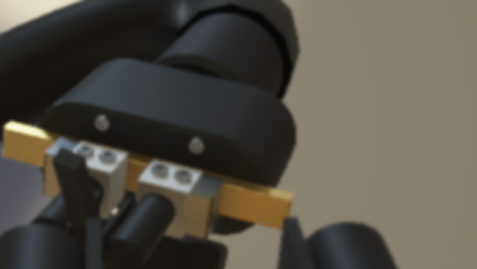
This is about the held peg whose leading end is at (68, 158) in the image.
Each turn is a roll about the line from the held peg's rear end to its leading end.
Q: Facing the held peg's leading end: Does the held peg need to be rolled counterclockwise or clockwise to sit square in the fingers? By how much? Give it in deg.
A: Counterclockwise, 10°
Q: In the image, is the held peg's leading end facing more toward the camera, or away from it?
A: Toward
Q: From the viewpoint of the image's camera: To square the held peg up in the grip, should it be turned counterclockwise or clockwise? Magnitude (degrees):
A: Counterclockwise, 10°
